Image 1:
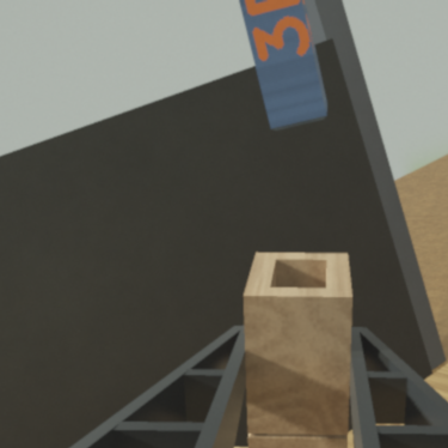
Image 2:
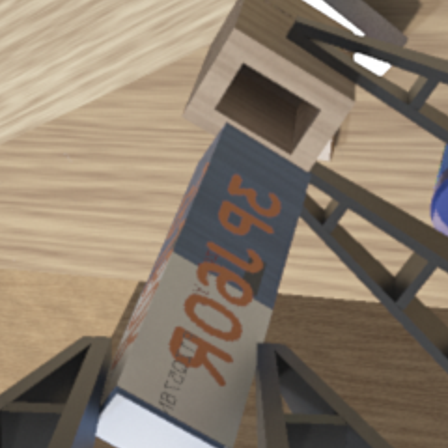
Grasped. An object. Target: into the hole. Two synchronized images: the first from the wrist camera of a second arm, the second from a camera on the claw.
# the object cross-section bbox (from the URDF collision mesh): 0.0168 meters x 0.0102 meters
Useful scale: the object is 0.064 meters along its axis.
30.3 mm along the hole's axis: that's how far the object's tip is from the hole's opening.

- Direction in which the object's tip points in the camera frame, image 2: [0.23, -0.65, 0.72]
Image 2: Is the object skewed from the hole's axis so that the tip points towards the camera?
Yes
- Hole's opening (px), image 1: [300, 272]
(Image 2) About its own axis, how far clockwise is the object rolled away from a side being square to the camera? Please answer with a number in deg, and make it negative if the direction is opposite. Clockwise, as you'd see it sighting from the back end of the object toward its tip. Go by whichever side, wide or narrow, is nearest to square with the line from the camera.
+14
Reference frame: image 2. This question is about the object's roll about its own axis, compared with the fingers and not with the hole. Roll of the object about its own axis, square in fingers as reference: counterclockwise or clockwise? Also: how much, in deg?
Clockwise, 27°
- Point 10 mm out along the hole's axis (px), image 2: [263, 127]
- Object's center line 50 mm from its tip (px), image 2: [182, 368]
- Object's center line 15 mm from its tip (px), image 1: [282, 35]
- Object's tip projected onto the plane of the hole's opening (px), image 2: [266, 108]
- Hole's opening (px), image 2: [267, 109]
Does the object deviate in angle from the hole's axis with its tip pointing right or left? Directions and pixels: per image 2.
Right
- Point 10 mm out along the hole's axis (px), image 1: [300, 225]
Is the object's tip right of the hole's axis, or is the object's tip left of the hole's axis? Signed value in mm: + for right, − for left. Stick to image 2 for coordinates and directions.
0
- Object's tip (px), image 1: [301, 119]
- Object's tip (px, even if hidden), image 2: [254, 166]
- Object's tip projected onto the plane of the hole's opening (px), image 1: [301, 272]
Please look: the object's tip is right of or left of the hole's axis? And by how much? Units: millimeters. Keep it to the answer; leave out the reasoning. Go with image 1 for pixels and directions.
0 mm
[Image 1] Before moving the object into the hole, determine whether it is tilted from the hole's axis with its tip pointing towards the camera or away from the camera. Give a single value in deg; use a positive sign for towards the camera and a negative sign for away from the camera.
0
